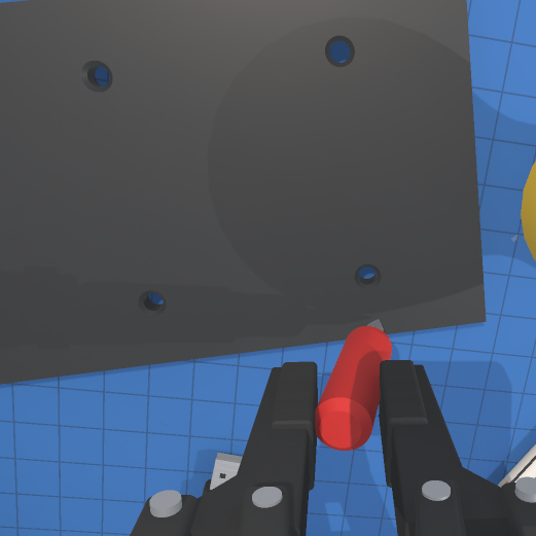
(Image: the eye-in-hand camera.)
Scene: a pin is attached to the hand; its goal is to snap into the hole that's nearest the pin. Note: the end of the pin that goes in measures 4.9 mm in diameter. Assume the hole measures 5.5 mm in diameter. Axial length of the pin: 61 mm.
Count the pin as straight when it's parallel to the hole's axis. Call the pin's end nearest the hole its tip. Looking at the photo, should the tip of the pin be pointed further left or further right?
It should be pointed further left.
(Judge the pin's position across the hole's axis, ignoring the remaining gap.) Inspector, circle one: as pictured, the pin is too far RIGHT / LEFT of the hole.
Right
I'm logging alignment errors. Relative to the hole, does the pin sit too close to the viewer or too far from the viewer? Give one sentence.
It sits too far from the viewer.
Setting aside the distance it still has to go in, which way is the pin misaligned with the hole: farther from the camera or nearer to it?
Farther
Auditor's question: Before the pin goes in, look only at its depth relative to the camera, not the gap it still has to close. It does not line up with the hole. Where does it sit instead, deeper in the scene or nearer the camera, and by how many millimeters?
Deeper in the scene, 13 mm
